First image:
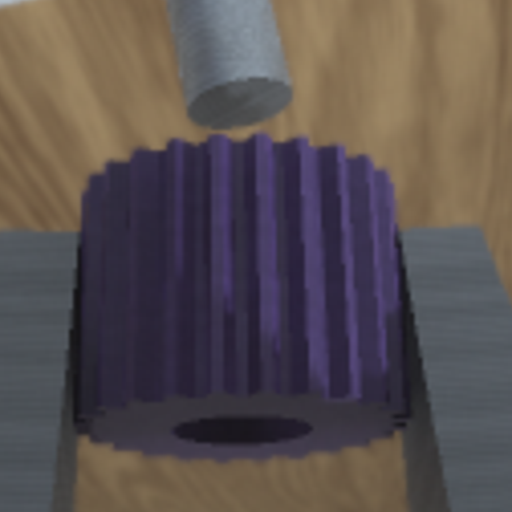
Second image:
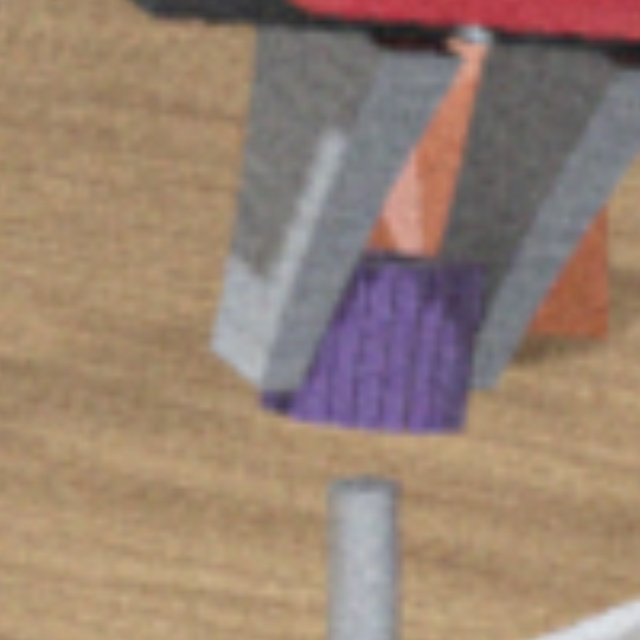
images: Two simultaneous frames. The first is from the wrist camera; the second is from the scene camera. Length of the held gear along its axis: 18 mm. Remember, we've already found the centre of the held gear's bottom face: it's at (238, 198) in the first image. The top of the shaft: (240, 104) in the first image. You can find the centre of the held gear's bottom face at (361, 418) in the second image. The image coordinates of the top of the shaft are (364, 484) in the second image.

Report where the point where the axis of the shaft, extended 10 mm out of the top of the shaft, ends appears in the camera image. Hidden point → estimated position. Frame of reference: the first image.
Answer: (266, 222)
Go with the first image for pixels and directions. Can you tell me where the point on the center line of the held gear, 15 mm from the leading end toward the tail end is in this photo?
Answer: (241, 389)
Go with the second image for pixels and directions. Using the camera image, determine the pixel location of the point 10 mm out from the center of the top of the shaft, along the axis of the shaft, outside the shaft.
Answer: (365, 395)
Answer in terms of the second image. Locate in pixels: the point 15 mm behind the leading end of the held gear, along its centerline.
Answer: (379, 283)
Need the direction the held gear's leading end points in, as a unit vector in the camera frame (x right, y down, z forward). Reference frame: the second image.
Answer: [-0.12, 0.99, -0.08]
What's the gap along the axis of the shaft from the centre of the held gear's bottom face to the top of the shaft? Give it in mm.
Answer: 7 mm
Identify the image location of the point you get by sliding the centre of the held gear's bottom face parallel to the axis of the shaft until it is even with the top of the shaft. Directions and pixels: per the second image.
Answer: (361, 478)
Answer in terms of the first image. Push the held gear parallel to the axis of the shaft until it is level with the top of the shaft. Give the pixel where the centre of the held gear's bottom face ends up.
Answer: (221, 119)
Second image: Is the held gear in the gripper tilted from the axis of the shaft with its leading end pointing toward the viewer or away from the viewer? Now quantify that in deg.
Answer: toward, 7°
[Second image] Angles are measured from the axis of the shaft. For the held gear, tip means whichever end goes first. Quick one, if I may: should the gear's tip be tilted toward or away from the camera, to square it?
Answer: Away
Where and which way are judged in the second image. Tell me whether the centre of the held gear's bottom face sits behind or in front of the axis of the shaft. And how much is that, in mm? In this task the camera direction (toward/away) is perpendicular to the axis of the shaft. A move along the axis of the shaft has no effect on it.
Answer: behind, 3 mm
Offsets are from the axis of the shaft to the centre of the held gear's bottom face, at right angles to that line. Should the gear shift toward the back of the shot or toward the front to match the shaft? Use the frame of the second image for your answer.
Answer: Toward the front
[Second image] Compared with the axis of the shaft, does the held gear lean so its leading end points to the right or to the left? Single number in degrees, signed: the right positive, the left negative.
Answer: -7
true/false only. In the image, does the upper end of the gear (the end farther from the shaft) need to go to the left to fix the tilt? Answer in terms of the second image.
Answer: true
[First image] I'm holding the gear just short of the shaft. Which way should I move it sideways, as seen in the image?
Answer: Right.
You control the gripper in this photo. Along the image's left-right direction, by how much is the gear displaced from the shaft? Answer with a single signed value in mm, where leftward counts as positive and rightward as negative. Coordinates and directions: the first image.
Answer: +2 mm
